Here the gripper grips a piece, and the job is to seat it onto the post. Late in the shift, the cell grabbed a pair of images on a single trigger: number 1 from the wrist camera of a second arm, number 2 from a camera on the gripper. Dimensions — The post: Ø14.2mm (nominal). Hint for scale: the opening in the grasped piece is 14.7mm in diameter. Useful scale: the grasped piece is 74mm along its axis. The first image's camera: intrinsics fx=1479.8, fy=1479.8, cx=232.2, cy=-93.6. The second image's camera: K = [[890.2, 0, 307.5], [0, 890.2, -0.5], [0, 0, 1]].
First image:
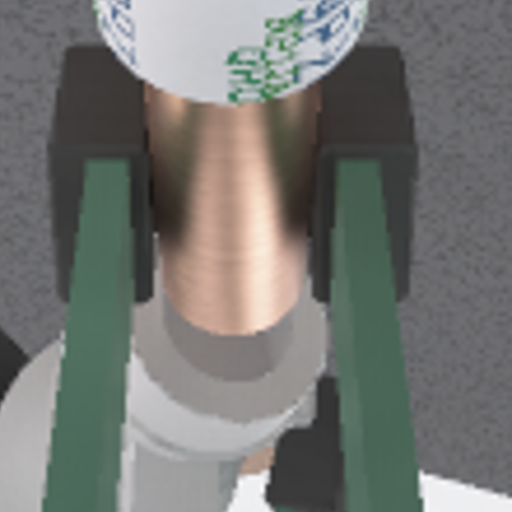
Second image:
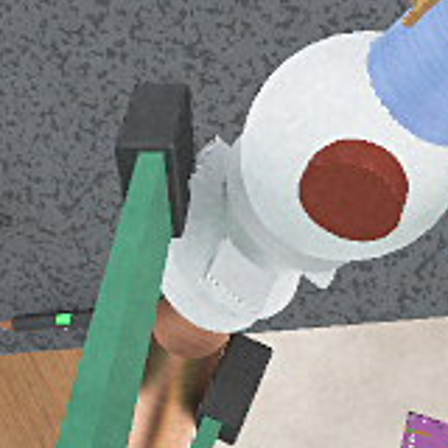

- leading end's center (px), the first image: (227, 314)
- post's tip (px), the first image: (233, 266)
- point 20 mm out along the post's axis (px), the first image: (234, 350)
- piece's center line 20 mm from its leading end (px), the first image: (168, 388)
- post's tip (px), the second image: (190, 322)
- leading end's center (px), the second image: (213, 265)
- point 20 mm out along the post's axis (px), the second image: (212, 252)
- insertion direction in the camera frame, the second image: [-0.25, 0.79, 0.56]
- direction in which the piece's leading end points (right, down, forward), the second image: [-0.55, 0.59, 0.58]
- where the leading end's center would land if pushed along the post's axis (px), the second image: (197, 316)
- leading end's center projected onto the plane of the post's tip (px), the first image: (226, 249)

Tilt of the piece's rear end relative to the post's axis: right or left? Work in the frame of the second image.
right

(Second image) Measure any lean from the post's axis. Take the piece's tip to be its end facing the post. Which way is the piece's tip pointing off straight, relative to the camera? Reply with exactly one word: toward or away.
away

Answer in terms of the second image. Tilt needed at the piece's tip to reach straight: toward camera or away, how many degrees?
Toward, 4°

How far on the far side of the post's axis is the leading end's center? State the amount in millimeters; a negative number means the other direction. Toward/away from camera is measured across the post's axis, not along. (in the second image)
2

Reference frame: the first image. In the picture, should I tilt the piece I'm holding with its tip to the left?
Yes

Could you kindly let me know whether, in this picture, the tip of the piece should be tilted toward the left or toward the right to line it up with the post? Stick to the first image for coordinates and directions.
The tip should be tilted toward the left.
